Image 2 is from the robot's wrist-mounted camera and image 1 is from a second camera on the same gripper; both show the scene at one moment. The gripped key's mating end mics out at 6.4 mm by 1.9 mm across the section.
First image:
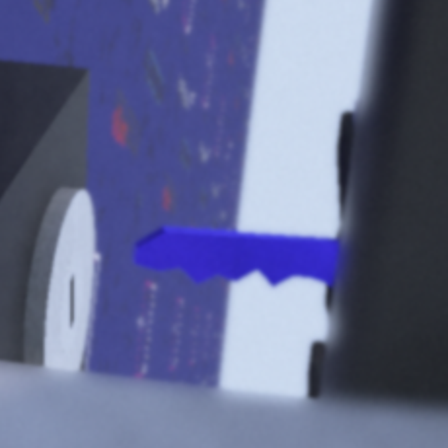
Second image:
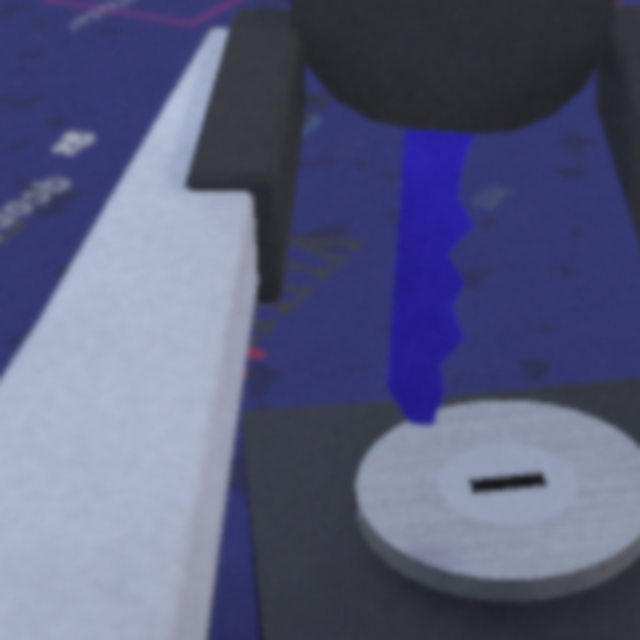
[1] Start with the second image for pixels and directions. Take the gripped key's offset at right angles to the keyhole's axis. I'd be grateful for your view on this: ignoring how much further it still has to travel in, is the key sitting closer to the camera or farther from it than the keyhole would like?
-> closer
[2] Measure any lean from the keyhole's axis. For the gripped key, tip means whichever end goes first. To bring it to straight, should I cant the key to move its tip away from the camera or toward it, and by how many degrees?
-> Tip away from the camera, 21°
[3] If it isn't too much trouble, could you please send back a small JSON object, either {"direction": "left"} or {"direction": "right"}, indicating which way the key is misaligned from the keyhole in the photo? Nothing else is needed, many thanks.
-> {"direction": "left"}
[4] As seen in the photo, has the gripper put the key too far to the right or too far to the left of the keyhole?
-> It has put it too far to the left.
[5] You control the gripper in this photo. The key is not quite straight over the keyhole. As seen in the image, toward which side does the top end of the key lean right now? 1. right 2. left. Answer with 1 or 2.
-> 1
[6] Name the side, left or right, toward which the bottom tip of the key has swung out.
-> left
